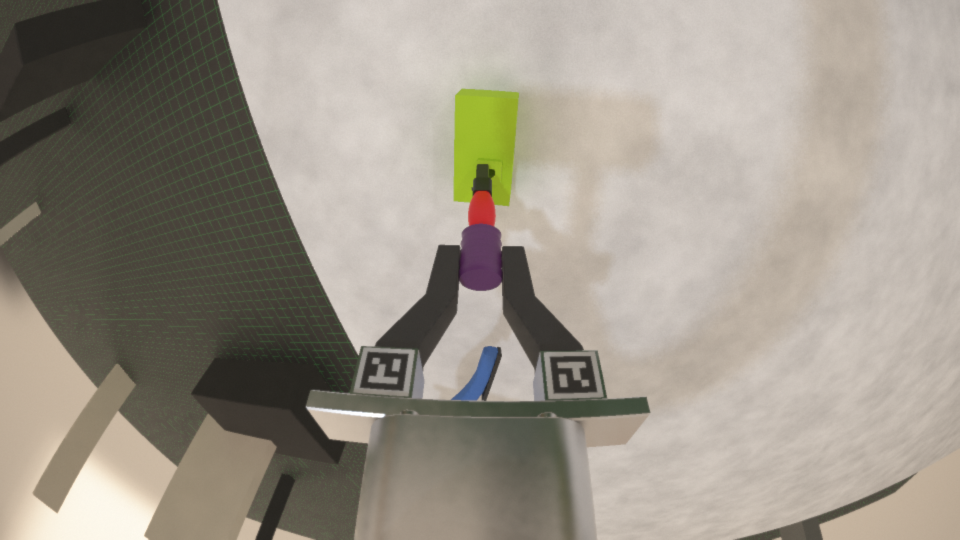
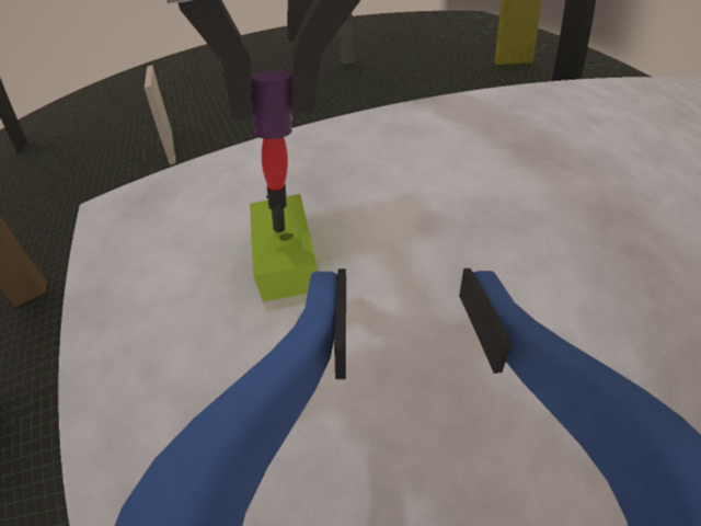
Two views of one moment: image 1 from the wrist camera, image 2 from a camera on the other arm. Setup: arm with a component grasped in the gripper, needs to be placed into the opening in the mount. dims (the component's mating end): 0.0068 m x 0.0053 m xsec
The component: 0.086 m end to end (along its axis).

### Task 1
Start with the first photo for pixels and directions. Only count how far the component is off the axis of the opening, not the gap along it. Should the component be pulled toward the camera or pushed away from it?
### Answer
pushed
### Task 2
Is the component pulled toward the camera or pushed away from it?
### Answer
pulled
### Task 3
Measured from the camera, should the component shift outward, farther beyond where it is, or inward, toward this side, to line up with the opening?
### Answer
Outward
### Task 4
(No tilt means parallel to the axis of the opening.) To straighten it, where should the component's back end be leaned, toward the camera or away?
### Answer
It should be leaned toward the camera.
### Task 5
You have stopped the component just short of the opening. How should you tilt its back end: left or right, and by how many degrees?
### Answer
Left, 8°
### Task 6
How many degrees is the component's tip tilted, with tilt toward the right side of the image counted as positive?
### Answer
-8°
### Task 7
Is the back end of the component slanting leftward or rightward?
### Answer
It slants rightward.
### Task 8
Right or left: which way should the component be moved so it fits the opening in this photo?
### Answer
right
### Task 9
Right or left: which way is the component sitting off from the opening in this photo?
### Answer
left
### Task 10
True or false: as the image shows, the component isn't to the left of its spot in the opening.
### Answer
False
